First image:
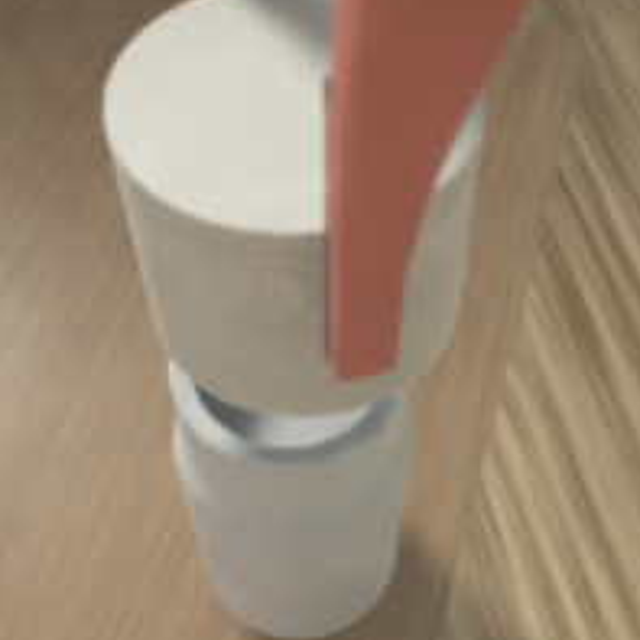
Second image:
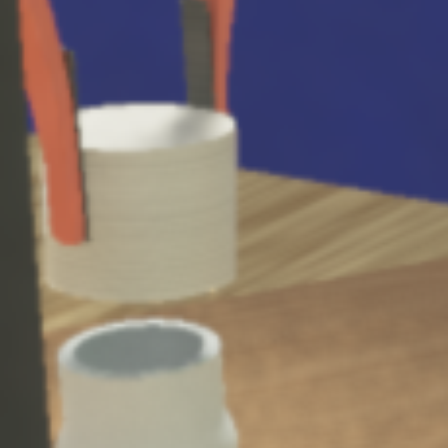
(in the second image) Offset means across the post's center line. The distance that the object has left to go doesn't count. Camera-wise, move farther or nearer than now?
Farther

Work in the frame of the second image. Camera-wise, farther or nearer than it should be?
Nearer

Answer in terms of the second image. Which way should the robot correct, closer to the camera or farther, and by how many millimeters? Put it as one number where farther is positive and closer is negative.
+2 mm

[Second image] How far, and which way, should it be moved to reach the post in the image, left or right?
2 mm left

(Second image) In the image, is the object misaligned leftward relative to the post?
No

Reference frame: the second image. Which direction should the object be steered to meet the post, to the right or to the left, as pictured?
It should be steered to the left.

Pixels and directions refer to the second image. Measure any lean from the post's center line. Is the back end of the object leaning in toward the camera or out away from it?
away

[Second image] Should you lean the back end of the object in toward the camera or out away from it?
toward

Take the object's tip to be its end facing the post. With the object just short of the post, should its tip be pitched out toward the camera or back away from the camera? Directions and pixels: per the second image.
Back away from the camera

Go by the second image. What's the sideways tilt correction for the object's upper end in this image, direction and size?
Left, 3°

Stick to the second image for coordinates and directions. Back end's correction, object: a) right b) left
b
